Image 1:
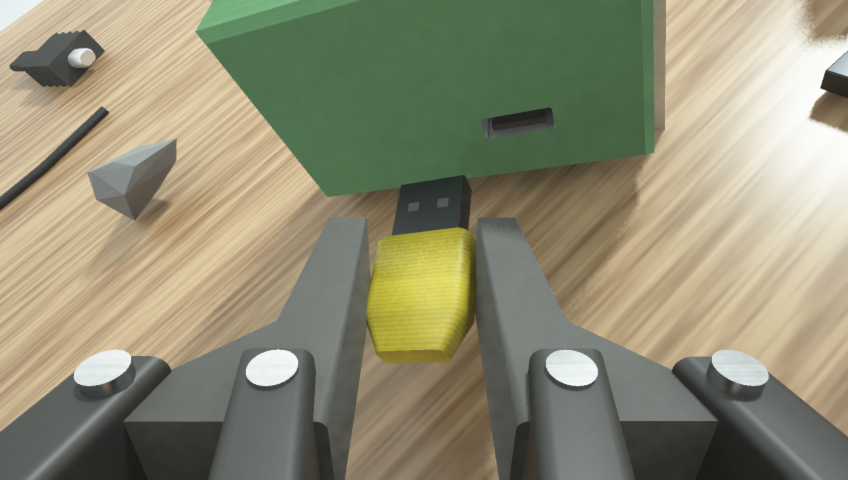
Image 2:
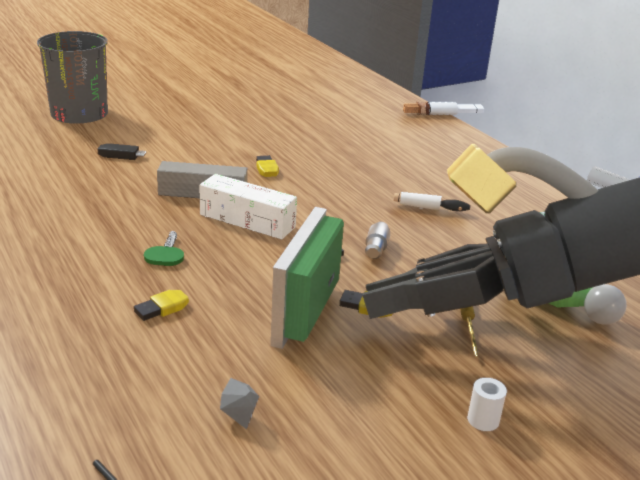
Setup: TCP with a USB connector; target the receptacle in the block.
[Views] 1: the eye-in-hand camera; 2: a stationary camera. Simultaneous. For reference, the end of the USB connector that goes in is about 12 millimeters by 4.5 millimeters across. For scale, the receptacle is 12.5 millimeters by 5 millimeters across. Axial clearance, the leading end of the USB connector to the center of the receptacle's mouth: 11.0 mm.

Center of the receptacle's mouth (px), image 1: (517, 123)
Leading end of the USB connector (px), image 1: (436, 187)
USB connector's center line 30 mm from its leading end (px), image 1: (414, 346)
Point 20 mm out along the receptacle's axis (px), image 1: (513, 215)
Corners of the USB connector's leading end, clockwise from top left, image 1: (400, 184), (464, 173), (472, 190), (409, 199)
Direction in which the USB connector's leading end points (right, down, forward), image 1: [0.12, -0.83, 0.55]
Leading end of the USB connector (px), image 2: (341, 297)
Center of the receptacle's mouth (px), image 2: (331, 279)
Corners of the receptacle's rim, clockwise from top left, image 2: (334, 271), (334, 277), (328, 288), (328, 281)
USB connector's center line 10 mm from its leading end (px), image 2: (358, 301)
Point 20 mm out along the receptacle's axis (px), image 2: (362, 286)
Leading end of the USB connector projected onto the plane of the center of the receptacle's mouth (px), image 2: (324, 293)
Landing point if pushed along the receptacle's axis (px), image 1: (443, 141)

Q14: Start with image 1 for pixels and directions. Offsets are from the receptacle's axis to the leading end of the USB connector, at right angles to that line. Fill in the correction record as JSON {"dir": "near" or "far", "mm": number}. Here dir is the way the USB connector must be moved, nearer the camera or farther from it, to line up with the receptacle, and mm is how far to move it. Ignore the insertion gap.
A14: {"dir": "near", "mm": 6.1}

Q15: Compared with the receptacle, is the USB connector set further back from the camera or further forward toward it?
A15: Further back

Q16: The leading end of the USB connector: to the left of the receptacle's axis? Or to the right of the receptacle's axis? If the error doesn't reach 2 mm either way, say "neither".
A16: Left

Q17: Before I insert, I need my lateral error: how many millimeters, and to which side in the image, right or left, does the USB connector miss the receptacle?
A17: 13.1 mm, left

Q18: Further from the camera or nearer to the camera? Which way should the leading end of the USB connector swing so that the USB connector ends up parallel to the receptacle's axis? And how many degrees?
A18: Nearer, 1 deg

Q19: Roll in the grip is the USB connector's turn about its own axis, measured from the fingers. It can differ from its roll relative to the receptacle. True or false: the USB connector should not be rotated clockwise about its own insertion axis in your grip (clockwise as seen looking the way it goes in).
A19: False
